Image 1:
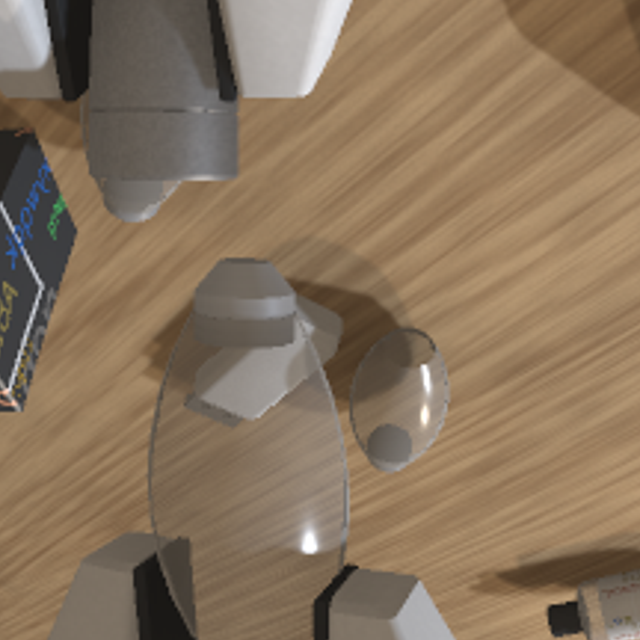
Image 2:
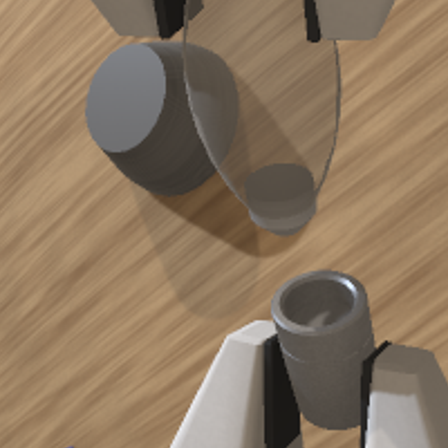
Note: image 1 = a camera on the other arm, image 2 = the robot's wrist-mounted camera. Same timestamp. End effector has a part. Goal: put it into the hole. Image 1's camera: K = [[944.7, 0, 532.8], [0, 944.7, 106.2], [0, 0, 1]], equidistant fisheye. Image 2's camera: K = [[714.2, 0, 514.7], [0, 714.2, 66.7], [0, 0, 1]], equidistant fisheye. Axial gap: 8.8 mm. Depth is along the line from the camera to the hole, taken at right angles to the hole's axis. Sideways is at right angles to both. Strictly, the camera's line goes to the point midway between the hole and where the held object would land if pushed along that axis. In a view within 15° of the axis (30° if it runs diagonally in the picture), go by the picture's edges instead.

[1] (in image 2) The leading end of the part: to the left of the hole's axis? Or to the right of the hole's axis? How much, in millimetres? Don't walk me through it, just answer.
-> 2.6 mm left

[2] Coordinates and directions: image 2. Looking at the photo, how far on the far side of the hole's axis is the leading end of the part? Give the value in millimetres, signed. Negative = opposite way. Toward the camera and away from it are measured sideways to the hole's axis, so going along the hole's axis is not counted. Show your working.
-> Image 2: tip at [286, 225], hole at [318, 299]
Image 1: tip at [244, 260], hole at [163, 178]
Let g be the gap along the axis, d the offset away from image 2's camera, and s the offset to the right in image 2
s ≈ -2.6 mm
In image 2 it looks 12.4 mm out along the axis: 0.76 g + 0.65 d + 0.01 s = 12.4
In image 1 it looks 8.7 mm out along the axis: 1.0 g - 0.02 d - 0.02 s = 8.7
Solving: g = 8.8 mm, d = 8.8 mm
Final answer: +8.8

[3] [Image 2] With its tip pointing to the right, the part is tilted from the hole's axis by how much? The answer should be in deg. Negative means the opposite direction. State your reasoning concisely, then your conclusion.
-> Tip at [286, 225]
30 mm back along its center line: [259, 51]
If it were straight, that would be at [256, 50]
The difference has a component of 3.3 px to the right
At about 7.02 px/mm, that's 3.3 / 7.02 = 0.5 mm
Its rear end leans asin(0.5 / 30) = 1° that way, so its tip points to the left
Final answer: -1

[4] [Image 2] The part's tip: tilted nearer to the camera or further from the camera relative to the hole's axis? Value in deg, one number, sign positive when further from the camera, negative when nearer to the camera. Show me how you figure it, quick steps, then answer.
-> If it were straight, the part would be seen about 55° from end-on
It's seen about 54° from end-on
Its rear end leans 55 - 54 = 1° nearer to the camera, so its tip points further from the camera
Final answer: +1
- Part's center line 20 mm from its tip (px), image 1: [246, 441]
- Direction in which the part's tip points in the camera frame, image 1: [0.03, -1.00, 0.06]
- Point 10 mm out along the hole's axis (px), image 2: [308, 249]
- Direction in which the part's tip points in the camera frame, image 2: [-0.02, 0.91, 0.41]
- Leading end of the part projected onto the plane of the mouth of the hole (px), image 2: [295, 268]
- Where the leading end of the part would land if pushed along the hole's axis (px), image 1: [243, 177]

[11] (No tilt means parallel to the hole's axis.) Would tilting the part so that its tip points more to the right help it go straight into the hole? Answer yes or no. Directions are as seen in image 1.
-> no

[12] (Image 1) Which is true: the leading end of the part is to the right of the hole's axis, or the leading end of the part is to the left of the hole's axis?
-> Right

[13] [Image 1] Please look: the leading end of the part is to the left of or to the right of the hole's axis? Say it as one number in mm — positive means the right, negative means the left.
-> +8.5
